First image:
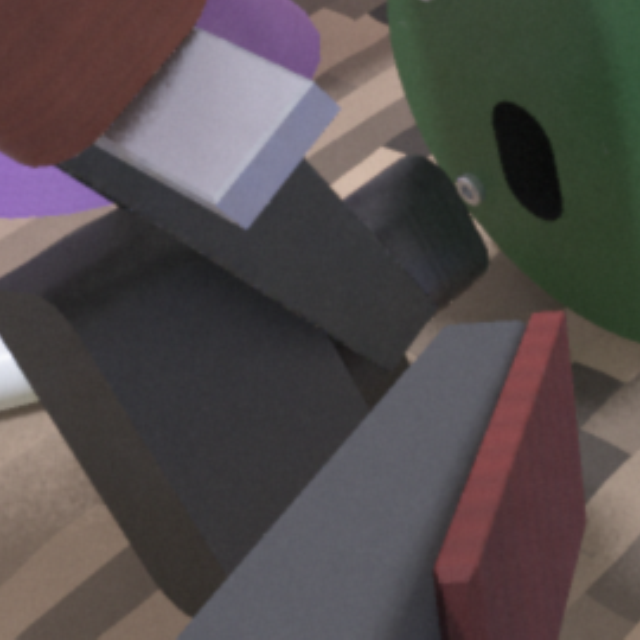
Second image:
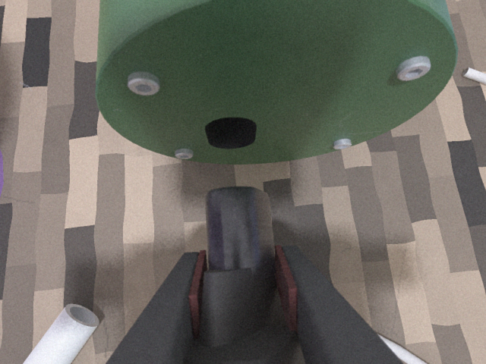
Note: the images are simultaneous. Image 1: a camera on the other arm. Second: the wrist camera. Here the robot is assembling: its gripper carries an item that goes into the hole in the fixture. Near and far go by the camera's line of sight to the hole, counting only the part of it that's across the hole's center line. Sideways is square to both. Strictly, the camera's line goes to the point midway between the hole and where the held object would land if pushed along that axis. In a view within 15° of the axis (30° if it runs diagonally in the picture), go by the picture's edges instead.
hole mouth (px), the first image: [527, 162]
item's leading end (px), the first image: [446, 214]
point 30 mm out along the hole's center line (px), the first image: [389, 263]
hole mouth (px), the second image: [231, 135]
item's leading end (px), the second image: [238, 193]
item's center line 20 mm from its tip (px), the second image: [244, 267]
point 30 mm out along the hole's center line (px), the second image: [237, 236]
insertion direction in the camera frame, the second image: [-0.07, -0.97, 0.23]
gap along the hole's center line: 18.5 mm
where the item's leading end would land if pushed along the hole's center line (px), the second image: [234, 132]
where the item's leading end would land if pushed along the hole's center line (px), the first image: [529, 154]
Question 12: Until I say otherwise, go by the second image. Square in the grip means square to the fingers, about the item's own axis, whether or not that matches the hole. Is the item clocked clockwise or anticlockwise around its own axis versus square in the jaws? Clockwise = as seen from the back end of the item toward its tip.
anticlockwise
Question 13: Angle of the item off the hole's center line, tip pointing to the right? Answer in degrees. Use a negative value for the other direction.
-0.8
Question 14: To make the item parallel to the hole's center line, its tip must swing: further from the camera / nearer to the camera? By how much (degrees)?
0.9° further
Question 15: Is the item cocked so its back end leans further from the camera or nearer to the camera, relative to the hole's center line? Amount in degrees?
0.9° further
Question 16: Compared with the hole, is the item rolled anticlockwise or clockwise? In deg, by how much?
21.9° anticlockwise
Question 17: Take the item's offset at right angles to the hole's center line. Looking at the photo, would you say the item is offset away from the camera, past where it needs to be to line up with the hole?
No
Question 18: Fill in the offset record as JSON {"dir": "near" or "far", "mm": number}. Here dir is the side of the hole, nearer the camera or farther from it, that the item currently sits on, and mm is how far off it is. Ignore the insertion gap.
{"dir": "near", "mm": 2.1}
